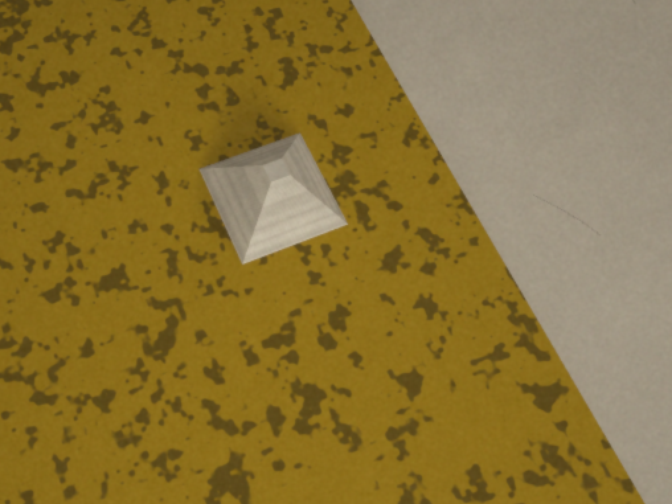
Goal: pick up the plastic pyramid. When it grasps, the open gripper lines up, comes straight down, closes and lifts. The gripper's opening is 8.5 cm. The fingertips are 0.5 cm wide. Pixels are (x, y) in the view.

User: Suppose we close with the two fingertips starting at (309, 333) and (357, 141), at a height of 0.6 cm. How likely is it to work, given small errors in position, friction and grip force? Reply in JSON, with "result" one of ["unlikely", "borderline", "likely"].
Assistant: {"result": "unlikely"}
